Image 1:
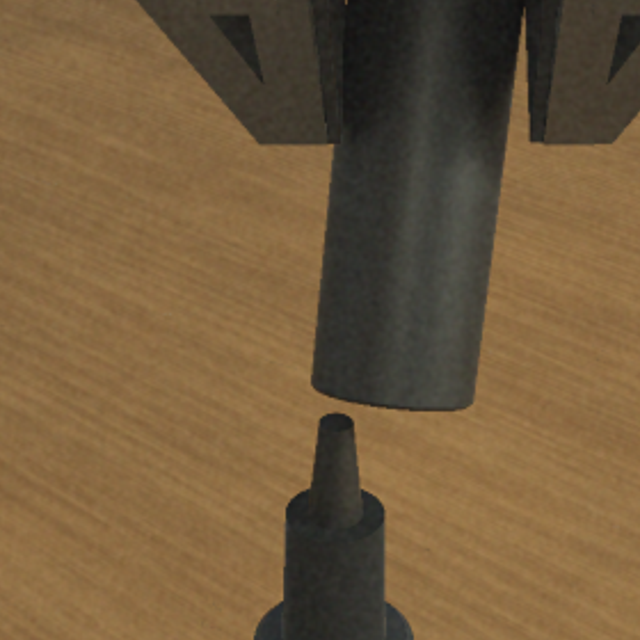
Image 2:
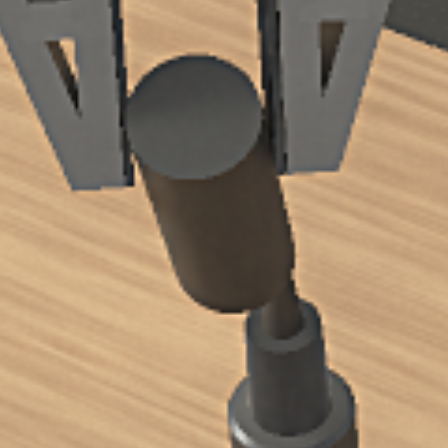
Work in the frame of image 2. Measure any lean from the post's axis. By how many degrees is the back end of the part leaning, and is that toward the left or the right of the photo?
4°, toward the left.
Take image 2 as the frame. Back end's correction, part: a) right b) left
a
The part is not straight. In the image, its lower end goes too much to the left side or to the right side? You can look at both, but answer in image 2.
right
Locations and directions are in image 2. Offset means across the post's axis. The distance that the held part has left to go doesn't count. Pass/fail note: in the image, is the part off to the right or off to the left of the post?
Off to the left
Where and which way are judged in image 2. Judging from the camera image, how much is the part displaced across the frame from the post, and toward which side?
3.9 mm toward the left
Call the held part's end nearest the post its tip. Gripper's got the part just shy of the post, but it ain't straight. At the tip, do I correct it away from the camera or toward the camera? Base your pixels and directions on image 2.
Toward
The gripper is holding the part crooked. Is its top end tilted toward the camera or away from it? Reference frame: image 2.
toward
